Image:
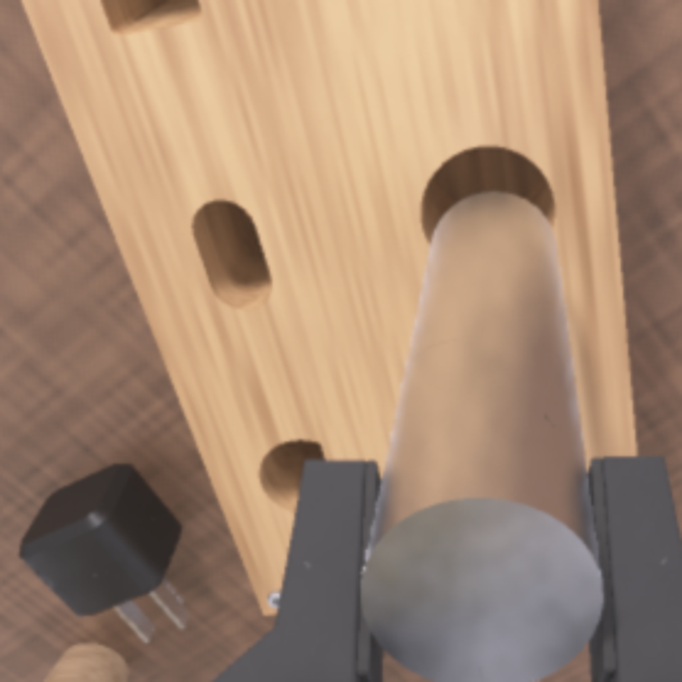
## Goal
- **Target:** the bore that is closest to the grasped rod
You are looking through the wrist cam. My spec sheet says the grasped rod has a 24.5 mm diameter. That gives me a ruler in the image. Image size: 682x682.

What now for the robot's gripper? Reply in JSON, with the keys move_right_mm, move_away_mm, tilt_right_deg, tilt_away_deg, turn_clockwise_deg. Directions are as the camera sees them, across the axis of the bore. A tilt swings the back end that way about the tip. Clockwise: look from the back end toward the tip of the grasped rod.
{"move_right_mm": -0.9, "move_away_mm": -4.4, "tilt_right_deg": 1, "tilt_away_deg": 3, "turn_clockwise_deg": 0}

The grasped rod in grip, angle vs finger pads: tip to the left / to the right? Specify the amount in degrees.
Right, 2°
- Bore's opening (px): (487, 214)
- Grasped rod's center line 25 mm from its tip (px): (491, 303)
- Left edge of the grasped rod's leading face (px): (430, 257)
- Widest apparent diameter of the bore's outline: 135 px
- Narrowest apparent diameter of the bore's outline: 131 px
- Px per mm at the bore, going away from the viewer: 4.9
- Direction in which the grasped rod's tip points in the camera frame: [0.03, -0.53, 0.85]
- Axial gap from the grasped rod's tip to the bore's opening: 10.6 mm
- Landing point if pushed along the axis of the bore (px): (492, 235)
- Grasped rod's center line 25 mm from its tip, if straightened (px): (495, 311)
